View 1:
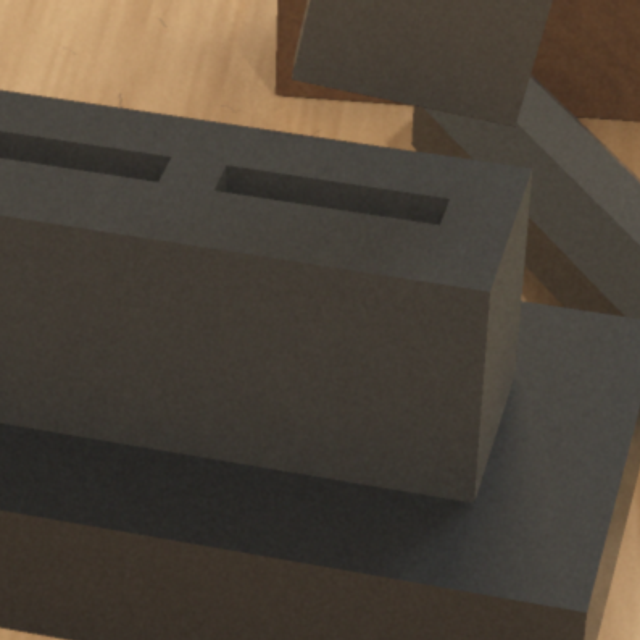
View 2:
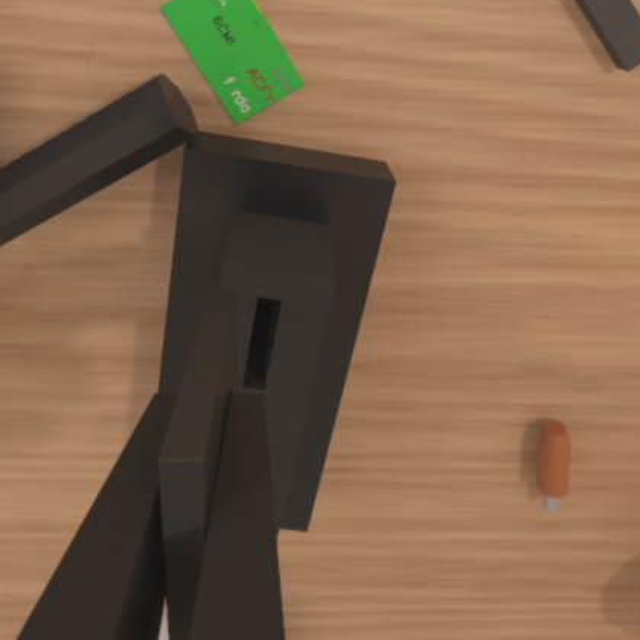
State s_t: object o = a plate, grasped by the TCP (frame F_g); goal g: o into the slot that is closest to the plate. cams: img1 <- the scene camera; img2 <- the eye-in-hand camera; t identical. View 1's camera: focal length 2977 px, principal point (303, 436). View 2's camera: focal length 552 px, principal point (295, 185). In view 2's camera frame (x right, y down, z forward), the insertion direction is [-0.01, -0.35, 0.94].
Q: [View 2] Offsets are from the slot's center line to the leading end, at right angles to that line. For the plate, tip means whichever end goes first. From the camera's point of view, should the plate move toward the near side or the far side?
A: Toward the far side.

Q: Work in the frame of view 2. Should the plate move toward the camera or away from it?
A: away

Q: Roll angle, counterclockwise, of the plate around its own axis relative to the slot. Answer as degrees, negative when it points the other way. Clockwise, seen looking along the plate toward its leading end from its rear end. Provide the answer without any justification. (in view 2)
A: 10

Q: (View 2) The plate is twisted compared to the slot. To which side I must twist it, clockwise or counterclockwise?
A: Clockwise

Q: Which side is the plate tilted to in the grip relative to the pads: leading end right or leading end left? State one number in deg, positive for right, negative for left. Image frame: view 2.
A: -2

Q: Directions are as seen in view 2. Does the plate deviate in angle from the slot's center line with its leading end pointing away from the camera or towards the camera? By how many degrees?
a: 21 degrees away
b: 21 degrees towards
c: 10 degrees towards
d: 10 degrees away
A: d

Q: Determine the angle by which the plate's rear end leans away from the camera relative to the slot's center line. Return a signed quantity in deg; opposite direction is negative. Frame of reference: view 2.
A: -10

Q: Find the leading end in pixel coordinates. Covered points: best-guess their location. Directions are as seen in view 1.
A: (404, 91)

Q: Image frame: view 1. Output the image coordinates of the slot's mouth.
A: (331, 194)

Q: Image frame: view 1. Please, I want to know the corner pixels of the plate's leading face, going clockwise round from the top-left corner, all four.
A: (294, 56), (515, 102), (515, 127), (291, 80)

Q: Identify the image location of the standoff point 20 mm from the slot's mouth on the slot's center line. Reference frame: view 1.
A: (337, 35)

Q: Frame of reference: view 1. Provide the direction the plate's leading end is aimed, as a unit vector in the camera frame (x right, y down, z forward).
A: [-0.20, 0.76, 0.62]

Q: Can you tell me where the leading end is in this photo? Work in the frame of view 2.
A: (225, 344)

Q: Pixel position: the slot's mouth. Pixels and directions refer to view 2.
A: (261, 345)

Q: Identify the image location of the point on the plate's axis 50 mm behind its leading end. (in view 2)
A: (190, 530)

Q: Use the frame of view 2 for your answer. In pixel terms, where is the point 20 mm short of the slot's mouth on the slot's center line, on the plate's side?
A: (256, 407)

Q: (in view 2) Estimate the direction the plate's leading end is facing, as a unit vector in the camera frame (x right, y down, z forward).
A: [-0.04, -0.18, 0.98]

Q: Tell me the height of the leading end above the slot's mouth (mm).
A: 9 mm

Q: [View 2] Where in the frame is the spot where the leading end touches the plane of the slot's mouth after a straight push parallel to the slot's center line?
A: (229, 318)

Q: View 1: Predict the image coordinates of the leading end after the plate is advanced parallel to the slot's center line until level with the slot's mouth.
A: (400, 164)

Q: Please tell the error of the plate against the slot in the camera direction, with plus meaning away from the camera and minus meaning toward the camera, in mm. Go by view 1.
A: +7 mm

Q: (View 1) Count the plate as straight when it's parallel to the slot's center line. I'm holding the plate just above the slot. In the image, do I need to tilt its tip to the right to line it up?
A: Yes

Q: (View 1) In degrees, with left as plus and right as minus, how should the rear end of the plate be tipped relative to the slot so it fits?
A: +10°
